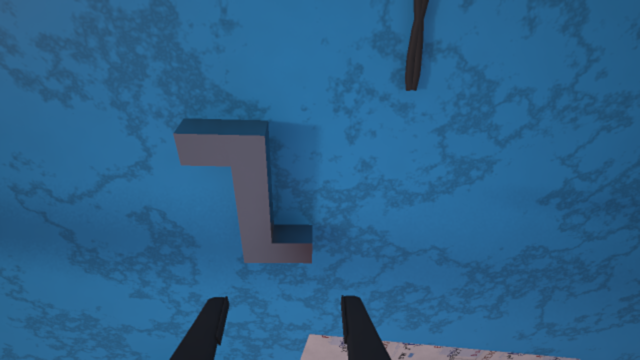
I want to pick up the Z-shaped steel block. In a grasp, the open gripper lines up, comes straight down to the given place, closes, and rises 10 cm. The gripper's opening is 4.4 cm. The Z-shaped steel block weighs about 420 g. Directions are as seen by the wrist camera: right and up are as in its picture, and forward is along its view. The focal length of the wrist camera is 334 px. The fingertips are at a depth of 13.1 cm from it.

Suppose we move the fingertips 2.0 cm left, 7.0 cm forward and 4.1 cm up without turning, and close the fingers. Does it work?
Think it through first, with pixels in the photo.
Open fingertips: (226, 190) and (300, 190)
Their height above the table: 1.1 cm
Way in: clear.
The fingers overlap it by 0.6 cm from their tips.
Width at the pads: 1.9 cm
Once gripped, the pads press on it head-on.
Weight: about 420 g
Center of mass: (255, 198), 0.9 cm horizontally from the middle of where it's gripped
The pads can hold that.
Answer: Yes

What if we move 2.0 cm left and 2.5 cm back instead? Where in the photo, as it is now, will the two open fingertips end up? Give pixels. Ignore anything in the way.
(143, 329) and (283, 327)
